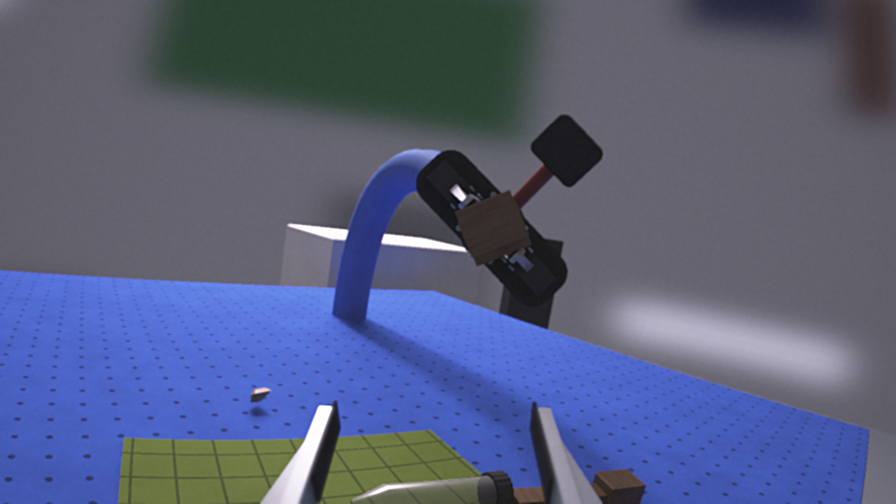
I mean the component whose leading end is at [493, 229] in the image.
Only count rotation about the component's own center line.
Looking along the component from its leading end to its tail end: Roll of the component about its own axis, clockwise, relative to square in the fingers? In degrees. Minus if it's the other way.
22
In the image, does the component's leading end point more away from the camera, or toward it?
toward
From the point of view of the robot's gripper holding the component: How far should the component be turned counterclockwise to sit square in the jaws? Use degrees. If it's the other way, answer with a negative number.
-22
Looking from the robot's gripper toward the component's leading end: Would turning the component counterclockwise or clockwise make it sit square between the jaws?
clockwise
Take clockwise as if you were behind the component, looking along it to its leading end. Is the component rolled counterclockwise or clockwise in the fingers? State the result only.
counterclockwise
